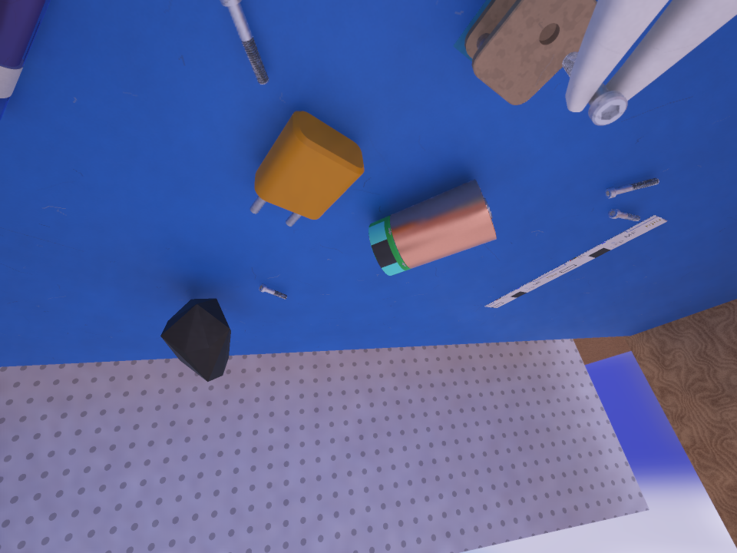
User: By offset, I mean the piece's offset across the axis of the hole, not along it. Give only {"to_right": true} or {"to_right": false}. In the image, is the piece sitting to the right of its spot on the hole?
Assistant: {"to_right": true}
